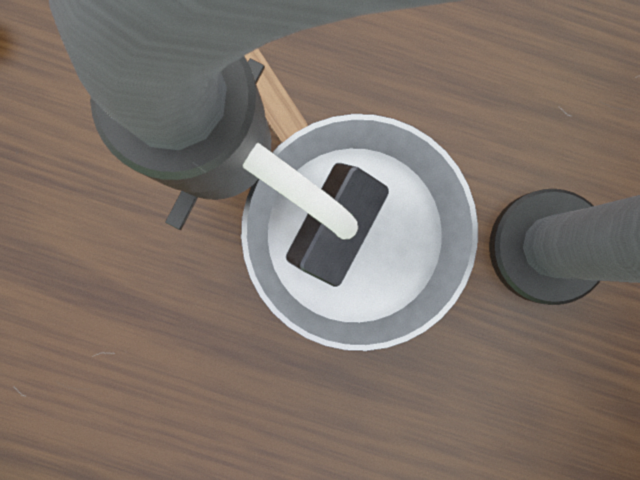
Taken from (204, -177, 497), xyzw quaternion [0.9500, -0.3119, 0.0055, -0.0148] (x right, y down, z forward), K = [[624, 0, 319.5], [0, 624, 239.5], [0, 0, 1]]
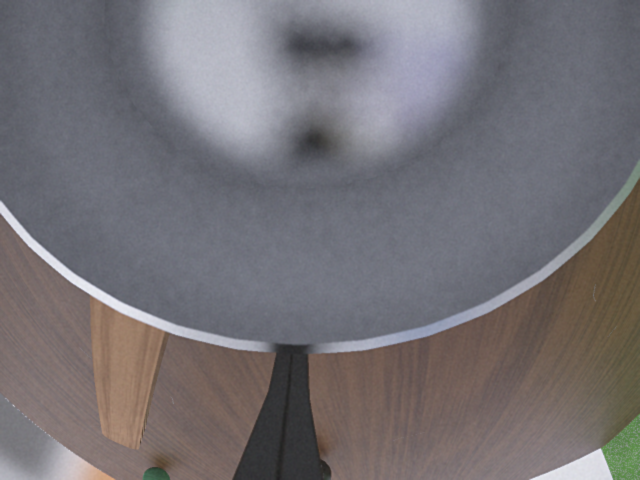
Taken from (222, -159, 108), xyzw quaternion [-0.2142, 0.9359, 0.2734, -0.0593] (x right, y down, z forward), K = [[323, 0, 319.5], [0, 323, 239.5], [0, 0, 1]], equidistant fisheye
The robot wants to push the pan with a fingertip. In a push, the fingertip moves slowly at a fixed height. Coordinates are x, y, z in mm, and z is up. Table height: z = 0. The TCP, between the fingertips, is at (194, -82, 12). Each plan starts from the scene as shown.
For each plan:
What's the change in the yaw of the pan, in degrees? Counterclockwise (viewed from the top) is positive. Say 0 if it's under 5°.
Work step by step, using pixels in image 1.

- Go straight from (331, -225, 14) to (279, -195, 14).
Center of mass: (350, 225)
Path: (488, 212) to (411, 220)
Looking along the push, its line passes 1 mm left of the center of mass.
That leaves almost no lever to turn it.
Answer: 0

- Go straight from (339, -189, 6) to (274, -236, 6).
Center of mass: (350, 225)
Path: (466, 170) to (435, 266)
Looking along the push, its line passes 74 mm left of the center of mass.
Pushing on the left turns it clockwise.
Answer: -30

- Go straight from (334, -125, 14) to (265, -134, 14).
Center of mass: (350, 225)
Path: (413, 106) to (350, 167)
Looking along the push, its line passes 32 mm right of the center of mass.
Pushing on the right turns it counterclockwise.
Answer: 11

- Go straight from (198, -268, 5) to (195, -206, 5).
Center of mass: (350, 225)
Path: (381, 358) to (332, 296)
Looking along the push, its line passes 45 mm left of the center of mass.
Pushing on the left turns it clockwise.
Answer: -17

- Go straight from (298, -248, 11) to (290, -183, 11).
Center of mass: (350, 225)
Path: (471, 261) to (413, 200)
Looking along the push, its line passes 50 mm right of the center of mass.
Pushing on the right turns it counterclockwise.
Answer: 22

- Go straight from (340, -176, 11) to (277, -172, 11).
Center of mass: (350, 225)
Path: (458, 154) to (391, 198)
The line of the push goes through the center of mass.
That leaves almost no lever to turn it.
Answer: 0

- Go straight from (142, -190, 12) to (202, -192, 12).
Center of mass: (350, 225)
Path: (264, 320) to (328, 276)
Looking along the push, its line passes 23 mm right of the center of mass.
Pushing on the right turns it counterclockwise.
Answer: 12

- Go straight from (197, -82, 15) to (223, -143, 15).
Center of mass: (350, 225)
Path: (239, 166) to (313, 209)
Looking along the push, its line passes 3 mm right of the center of mass.
That leaves almost no lever to turn it.
Answer: 0
